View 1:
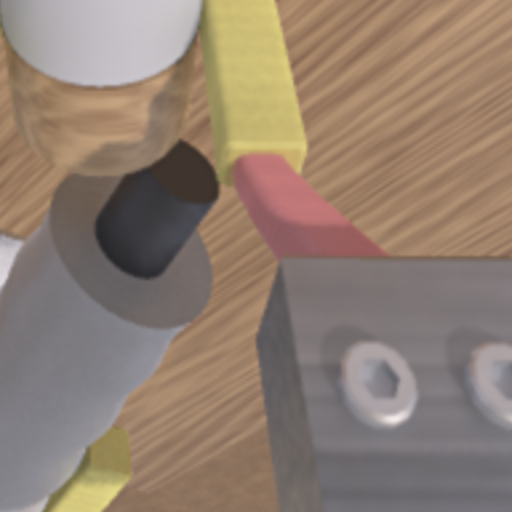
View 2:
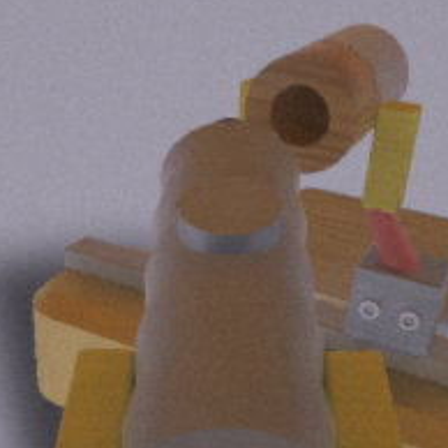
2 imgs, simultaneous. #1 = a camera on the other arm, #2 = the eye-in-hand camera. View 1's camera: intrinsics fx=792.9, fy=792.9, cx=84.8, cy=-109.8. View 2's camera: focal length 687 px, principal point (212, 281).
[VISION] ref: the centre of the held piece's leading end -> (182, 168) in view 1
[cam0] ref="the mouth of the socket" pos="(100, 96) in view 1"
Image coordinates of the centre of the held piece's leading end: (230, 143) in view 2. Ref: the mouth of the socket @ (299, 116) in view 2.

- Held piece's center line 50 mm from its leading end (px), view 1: (18, 402)
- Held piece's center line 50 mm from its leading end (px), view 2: (229, 348)
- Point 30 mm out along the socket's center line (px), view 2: (224, 167)
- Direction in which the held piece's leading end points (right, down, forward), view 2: [0.02, -0.65, 0.76]
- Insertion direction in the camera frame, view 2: [0.45, -0.43, 0.78]
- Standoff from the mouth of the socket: 7.3 mm
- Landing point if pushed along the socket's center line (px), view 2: (247, 132)
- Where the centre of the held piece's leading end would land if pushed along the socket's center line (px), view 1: (186, 131)

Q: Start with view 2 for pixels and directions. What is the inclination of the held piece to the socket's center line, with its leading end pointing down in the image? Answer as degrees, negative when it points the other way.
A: -12

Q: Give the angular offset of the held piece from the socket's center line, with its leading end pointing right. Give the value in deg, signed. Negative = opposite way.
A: -25

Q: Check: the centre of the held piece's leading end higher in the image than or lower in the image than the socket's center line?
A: Lower

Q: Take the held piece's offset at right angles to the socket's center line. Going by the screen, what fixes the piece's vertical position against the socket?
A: Bring it higher
